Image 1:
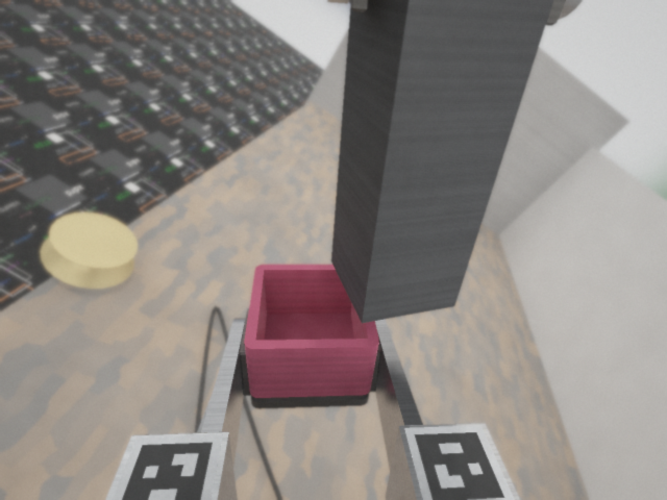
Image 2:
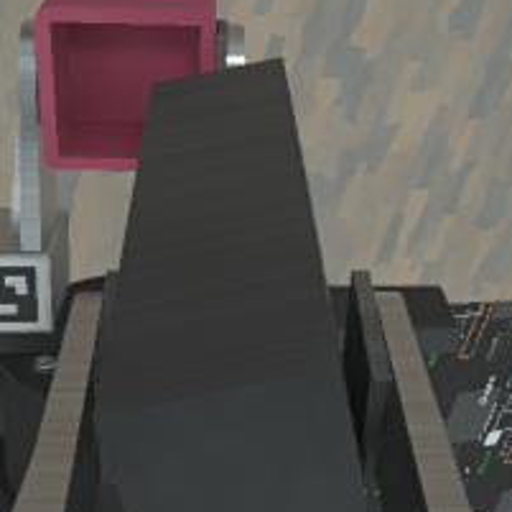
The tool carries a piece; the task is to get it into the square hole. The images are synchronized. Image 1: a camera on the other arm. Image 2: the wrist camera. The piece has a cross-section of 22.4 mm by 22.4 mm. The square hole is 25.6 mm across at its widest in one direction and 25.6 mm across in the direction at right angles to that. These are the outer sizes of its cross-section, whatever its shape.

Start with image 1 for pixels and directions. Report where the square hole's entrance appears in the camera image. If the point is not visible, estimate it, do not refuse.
(311, 300)
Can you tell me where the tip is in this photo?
(389, 282)
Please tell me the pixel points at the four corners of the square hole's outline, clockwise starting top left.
(264, 269), (355, 269), (368, 338), (255, 340)
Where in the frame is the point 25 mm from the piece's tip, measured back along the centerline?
(407, 187)
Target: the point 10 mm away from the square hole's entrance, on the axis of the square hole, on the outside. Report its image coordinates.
(312, 270)
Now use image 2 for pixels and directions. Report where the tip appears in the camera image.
(231, 130)
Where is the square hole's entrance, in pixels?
(127, 93)
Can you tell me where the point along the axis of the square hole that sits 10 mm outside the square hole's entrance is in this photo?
(122, 115)
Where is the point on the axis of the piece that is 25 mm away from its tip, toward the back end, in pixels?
(233, 197)
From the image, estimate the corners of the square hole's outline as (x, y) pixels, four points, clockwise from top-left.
(49, 21), (200, 25), (200, 159), (58, 157)
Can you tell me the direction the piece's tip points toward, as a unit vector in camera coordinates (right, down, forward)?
[-0.09, -0.41, 0.91]
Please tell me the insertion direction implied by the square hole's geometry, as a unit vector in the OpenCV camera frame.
[-0.08, -0.42, 0.90]
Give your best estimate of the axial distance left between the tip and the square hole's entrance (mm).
8.6
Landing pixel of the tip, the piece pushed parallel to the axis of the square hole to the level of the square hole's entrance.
(231, 110)
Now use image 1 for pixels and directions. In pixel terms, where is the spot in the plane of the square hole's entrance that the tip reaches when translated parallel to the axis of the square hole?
(384, 308)
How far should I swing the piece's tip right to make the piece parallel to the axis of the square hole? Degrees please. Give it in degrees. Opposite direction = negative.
0
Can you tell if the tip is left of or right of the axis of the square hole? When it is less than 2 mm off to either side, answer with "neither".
right
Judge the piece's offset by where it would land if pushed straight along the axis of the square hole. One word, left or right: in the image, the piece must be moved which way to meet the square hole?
left
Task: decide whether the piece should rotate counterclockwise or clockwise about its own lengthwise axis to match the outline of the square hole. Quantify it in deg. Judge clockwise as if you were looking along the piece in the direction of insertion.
13 degrees clockwise
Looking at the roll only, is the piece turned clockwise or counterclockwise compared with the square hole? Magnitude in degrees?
13 degrees counterclockwise
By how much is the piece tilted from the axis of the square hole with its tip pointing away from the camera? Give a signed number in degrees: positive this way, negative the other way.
-1
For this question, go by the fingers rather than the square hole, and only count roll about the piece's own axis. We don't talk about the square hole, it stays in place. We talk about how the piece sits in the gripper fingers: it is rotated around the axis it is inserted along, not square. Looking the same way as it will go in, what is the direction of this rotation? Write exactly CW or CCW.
CCW
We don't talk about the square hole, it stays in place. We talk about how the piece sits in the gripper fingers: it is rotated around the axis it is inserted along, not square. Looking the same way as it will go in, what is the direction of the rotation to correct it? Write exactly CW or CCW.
CW
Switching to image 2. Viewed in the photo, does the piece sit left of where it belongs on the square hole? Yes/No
No
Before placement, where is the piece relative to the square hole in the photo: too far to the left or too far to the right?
It's too far to the right.
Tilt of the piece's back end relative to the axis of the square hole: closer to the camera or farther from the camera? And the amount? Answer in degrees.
1 degree closer
